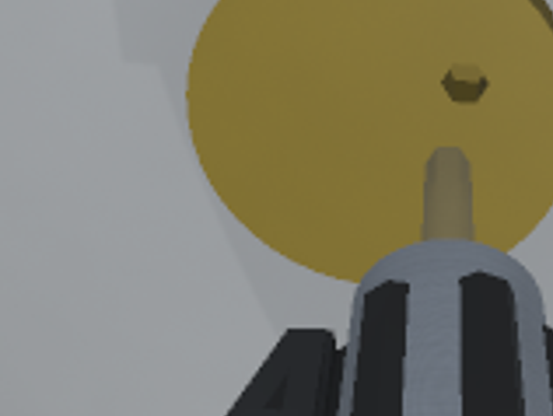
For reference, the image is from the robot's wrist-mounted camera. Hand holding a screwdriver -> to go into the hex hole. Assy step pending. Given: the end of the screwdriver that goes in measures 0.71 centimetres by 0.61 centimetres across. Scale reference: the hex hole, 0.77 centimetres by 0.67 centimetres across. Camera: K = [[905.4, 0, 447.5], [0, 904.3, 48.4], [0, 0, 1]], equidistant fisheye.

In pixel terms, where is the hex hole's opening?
(464, 83)

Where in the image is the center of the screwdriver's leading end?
(448, 162)

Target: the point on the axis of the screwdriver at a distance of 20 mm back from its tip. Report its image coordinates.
(448, 239)

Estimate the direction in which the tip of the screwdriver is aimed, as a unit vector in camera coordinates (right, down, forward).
[0.00, -0.42, 0.91]

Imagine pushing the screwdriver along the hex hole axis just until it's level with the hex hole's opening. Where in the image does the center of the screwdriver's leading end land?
(451, 137)

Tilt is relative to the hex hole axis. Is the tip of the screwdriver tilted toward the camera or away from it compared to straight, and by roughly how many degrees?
Toward the camera, 2.6°

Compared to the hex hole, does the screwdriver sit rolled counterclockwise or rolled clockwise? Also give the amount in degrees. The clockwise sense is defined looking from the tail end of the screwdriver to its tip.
0.3 degrees clockwise

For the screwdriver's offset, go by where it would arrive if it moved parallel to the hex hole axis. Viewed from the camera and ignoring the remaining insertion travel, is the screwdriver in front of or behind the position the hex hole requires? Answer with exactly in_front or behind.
behind

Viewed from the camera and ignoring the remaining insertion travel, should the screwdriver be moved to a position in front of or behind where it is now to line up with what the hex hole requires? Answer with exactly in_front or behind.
in_front

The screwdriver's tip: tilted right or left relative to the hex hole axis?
left

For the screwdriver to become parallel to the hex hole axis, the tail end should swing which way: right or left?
left
